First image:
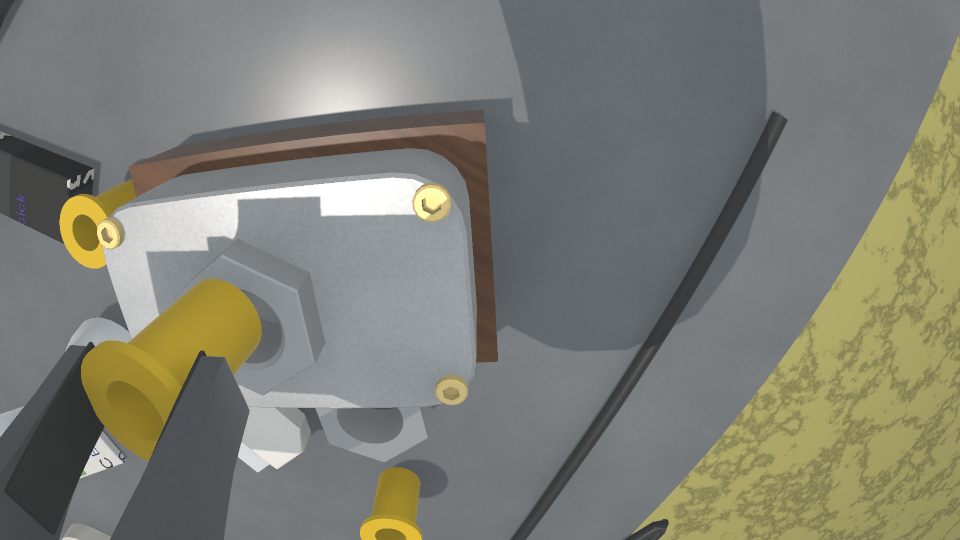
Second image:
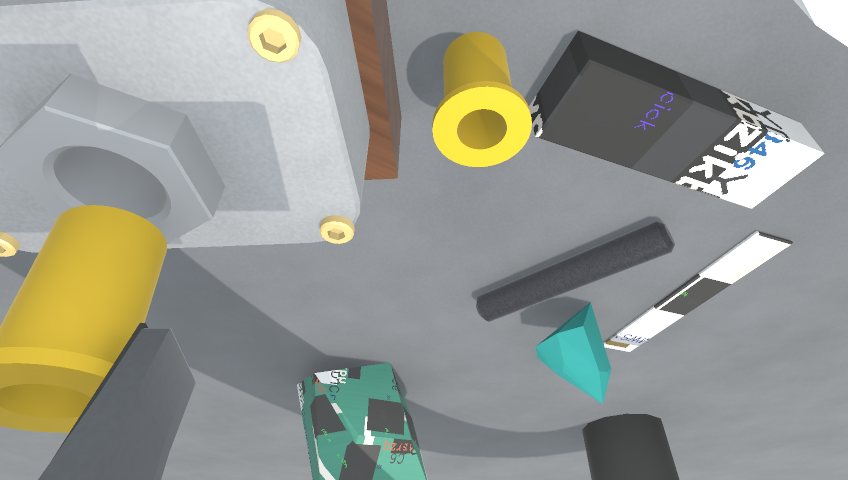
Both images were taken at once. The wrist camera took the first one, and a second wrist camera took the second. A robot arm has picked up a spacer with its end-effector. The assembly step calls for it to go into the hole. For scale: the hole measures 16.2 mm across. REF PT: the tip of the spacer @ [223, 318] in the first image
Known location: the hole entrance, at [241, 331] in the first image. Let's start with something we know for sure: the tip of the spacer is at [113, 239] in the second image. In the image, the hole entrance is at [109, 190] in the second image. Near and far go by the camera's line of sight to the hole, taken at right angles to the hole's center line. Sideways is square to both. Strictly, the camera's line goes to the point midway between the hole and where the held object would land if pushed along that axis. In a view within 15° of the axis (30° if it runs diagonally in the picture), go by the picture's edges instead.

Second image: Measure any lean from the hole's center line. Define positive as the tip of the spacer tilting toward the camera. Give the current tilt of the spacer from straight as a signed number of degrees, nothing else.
-5
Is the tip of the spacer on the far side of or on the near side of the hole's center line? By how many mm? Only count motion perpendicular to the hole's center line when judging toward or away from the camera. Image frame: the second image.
Far side, 4.3 mm
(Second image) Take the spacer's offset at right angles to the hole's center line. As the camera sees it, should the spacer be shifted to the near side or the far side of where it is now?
the near side
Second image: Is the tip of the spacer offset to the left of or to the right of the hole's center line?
Right
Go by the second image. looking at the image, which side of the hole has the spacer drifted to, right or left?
right
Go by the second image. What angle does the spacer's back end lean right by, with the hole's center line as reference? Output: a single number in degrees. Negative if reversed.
4
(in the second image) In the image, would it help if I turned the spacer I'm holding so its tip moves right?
Yes
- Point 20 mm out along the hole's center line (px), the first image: [196, 393]
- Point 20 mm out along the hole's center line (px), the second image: [46, 296]
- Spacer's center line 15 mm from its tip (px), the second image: [80, 319]
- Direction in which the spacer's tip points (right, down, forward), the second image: [-0.11, -0.76, 0.64]
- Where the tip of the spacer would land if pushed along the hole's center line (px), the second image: [126, 214]
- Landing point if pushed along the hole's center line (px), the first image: [235, 304]
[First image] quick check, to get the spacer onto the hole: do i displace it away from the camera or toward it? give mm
away from the camera, 4.1 mm
